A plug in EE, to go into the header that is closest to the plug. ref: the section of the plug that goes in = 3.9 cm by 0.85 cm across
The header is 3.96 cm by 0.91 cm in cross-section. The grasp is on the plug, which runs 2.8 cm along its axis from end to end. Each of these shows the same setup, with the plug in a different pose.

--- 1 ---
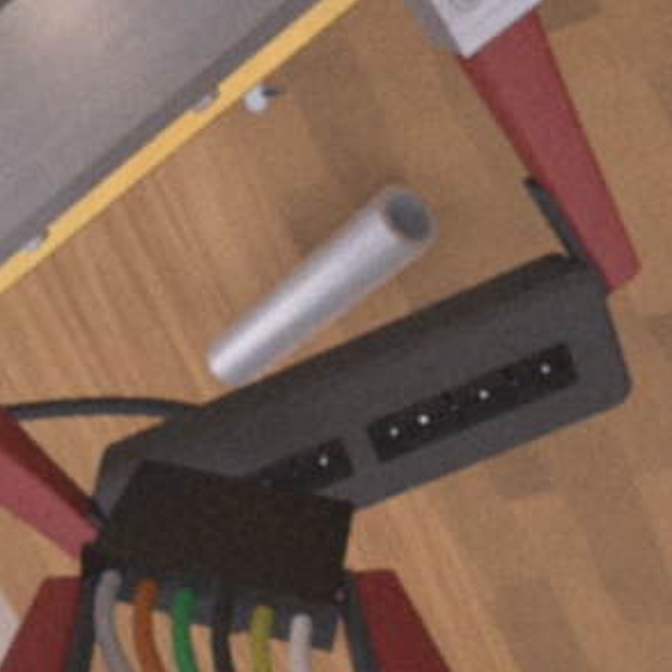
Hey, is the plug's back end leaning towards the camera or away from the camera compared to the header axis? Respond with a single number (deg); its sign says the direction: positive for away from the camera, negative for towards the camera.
+5

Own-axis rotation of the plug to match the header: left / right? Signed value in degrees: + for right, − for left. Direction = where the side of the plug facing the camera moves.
-31

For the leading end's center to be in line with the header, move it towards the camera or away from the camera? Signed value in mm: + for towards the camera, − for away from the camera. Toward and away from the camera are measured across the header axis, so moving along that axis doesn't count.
-5.7

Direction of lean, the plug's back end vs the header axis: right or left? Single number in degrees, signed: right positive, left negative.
-15
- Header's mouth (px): (252, 494)
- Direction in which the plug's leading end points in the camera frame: [0.23, -0.46, 0.86]

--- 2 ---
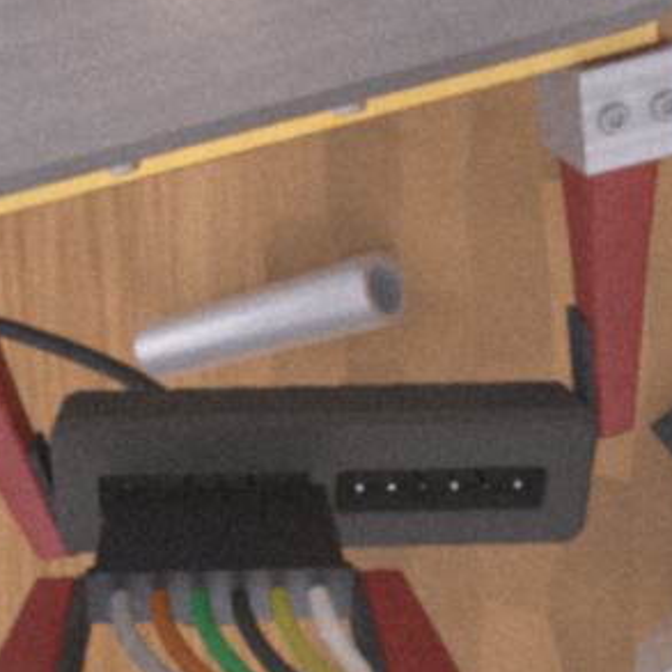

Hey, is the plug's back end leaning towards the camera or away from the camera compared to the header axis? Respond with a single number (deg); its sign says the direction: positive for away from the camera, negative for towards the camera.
0

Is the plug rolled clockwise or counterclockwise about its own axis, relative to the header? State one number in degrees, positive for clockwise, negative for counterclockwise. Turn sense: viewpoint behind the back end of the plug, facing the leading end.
0

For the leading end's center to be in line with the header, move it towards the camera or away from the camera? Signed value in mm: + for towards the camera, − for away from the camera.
-1.1

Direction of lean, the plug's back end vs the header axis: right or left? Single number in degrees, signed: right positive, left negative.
0
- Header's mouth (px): (204, 495)
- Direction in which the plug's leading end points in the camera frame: [-0.01, -0.38, 0.93]

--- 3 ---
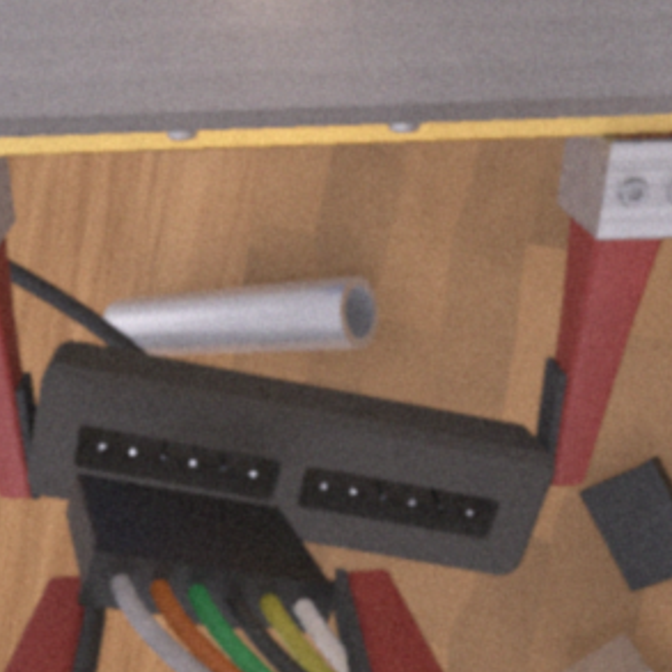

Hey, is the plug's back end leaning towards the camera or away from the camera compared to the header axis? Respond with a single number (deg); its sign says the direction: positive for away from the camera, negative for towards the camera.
-2

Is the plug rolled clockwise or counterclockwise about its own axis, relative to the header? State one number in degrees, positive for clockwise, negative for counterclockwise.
+6

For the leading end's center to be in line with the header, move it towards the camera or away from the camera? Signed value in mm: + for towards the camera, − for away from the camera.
+2.3

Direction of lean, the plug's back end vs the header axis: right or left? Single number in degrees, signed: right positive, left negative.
+14
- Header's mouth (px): (177, 463)
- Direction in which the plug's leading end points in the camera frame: [-0.25, -0.35, 0.90]

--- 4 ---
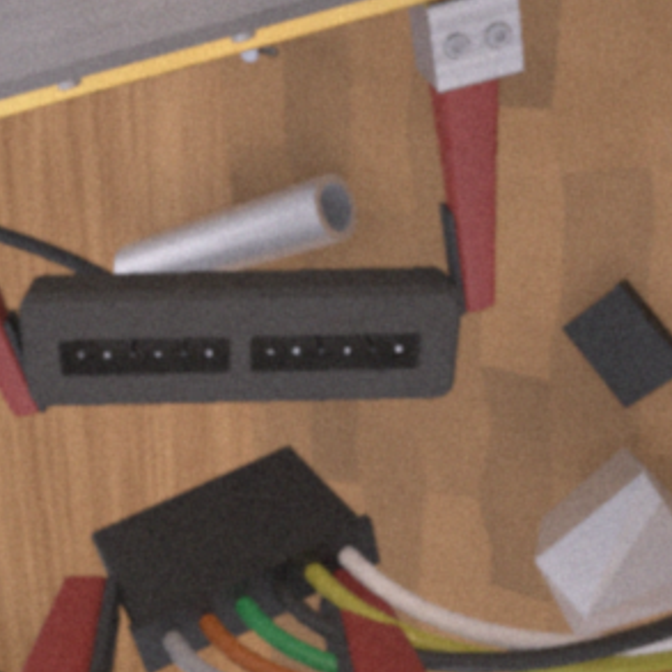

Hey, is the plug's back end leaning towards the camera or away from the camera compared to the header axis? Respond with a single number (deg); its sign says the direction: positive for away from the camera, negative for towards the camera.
-3

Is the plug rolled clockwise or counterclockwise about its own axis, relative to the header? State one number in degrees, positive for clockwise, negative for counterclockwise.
-14

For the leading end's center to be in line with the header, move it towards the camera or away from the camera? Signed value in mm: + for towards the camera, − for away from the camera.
+3.1

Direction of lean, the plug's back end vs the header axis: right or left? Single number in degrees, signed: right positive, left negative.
+20
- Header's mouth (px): (144, 356)
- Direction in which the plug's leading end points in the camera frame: [-0.36, -0.39, 0.85]

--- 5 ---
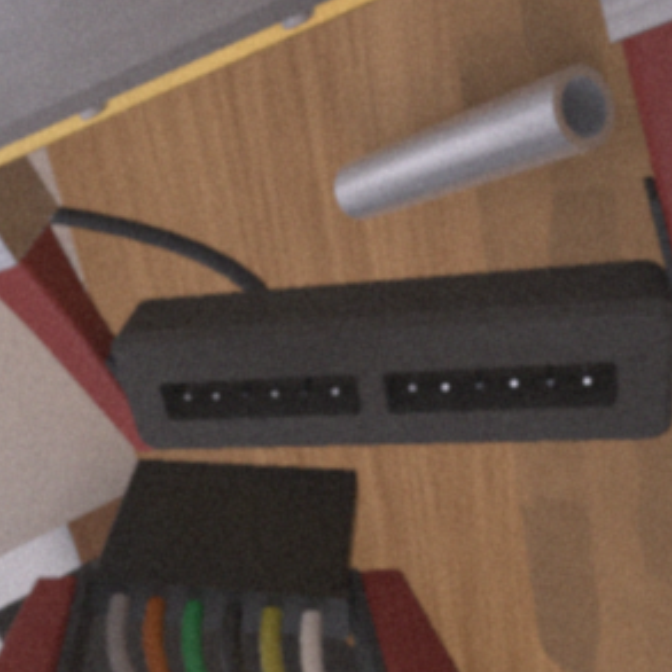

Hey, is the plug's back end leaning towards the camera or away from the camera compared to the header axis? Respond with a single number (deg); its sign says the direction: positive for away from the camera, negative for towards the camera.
+3

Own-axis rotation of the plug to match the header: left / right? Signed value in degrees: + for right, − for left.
-7

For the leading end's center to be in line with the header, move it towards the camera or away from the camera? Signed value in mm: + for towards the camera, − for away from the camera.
+1.3

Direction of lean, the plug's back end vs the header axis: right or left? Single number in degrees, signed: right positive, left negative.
+4
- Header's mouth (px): (257, 398)
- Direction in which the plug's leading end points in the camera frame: [0.19, -0.62, 0.76]

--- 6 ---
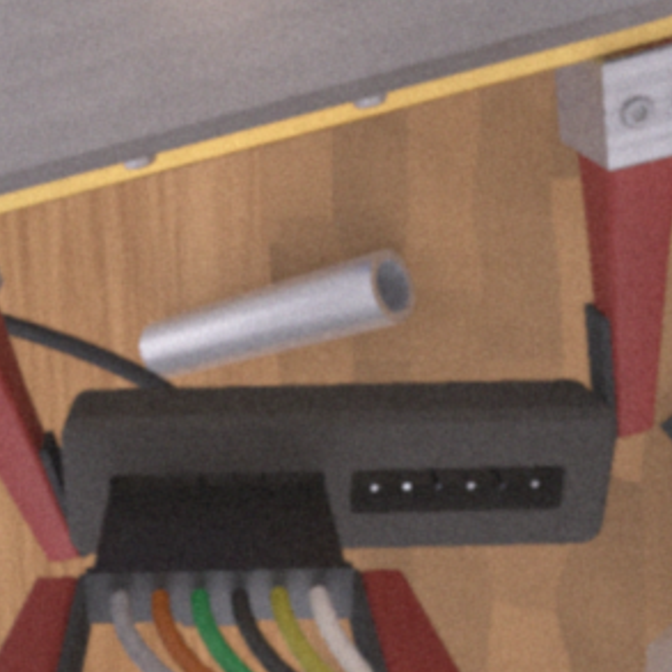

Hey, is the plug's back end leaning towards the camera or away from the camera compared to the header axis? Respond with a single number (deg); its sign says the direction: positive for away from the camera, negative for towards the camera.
0

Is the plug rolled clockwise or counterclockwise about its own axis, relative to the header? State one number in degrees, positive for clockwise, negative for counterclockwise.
0

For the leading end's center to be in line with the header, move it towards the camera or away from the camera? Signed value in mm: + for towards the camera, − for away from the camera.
0.0

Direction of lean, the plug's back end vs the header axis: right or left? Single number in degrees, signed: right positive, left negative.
0
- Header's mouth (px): (217, 495)
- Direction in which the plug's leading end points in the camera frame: [-0.01, -0.38, 0.93]

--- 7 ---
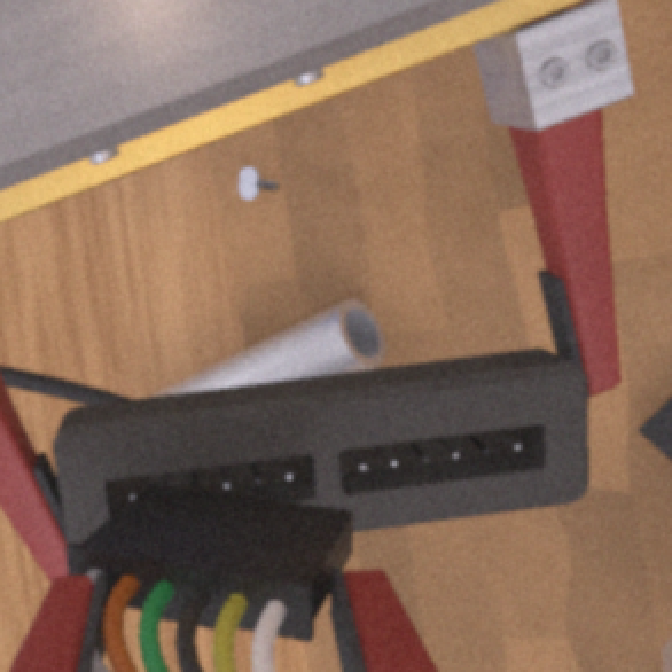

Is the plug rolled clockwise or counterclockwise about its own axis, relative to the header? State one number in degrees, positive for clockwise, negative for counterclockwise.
+5

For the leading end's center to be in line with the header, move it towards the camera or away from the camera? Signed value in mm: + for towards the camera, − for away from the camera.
+3.0

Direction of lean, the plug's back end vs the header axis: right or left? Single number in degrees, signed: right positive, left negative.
-26
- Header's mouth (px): (211, 490)
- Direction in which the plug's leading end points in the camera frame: [0.37, -0.29, 0.88]

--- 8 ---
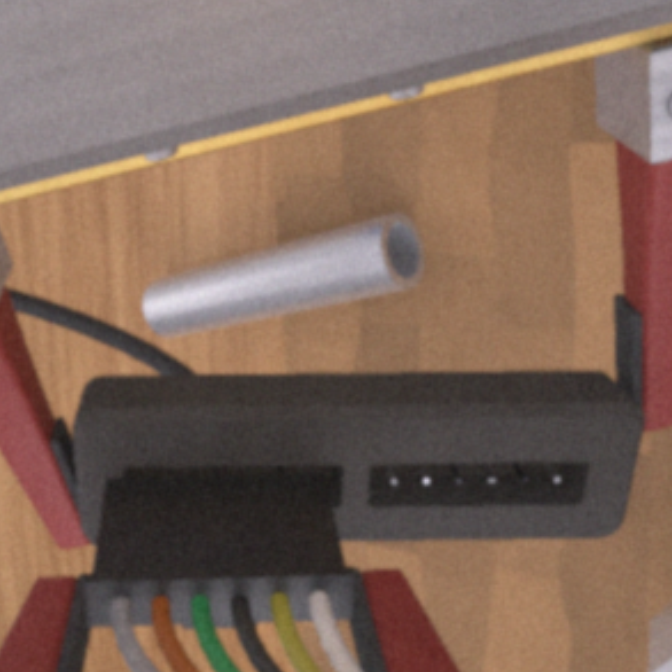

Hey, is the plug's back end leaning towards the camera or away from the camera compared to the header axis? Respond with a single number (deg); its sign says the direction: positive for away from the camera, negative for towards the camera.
+3

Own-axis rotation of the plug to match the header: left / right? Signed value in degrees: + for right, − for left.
+1

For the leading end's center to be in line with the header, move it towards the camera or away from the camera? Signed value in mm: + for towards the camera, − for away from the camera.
0.0

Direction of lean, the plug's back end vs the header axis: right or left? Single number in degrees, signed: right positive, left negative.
+1
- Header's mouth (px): (233, 487)
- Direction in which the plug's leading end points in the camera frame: [-0.02, -0.48, 0.87]
